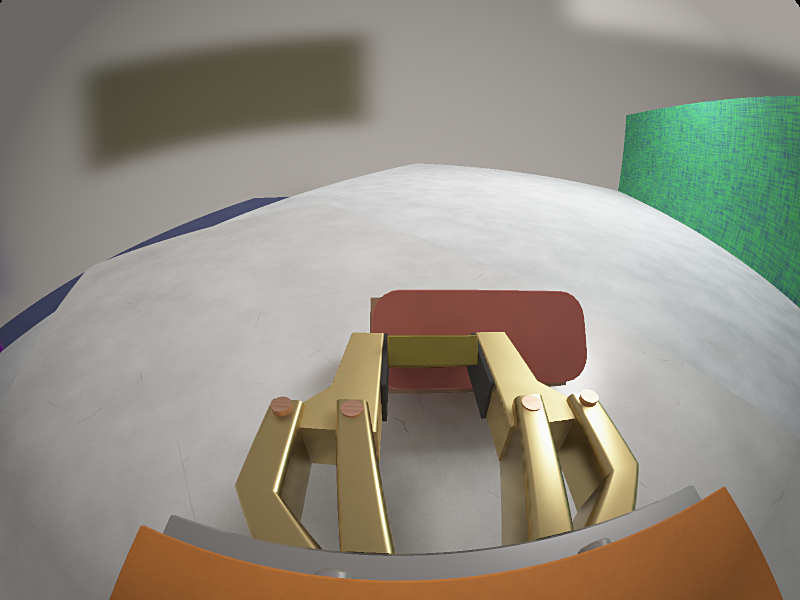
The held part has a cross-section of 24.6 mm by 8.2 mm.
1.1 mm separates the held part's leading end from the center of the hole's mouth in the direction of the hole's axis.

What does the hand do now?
It's lined up and straight, so push it straight in.
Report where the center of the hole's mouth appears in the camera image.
(426, 353)
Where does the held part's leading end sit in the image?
(426, 355)
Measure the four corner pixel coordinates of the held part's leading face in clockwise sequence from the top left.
(389, 343), (462, 342), (462, 366), (389, 367)
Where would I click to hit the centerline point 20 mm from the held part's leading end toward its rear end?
(433, 350)
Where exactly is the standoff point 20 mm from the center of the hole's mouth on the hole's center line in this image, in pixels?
(433, 349)
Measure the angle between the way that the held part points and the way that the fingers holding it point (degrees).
39°
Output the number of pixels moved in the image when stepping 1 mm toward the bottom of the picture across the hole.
2.9
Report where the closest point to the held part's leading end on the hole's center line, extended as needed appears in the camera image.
(426, 353)
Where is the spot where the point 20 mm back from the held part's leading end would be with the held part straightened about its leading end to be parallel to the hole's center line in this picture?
(433, 350)
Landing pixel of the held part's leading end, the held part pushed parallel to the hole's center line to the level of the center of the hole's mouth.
(426, 355)
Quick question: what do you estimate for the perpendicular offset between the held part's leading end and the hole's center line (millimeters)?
0.5 mm
